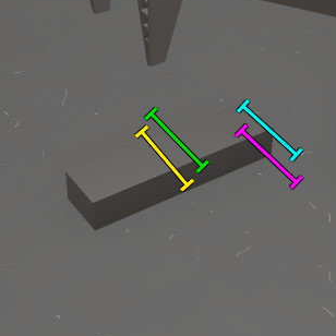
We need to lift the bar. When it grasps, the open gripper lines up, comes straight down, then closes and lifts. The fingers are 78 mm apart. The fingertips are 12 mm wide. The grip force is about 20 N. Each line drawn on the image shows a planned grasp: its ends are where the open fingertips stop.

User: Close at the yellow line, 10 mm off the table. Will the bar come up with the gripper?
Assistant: Yes
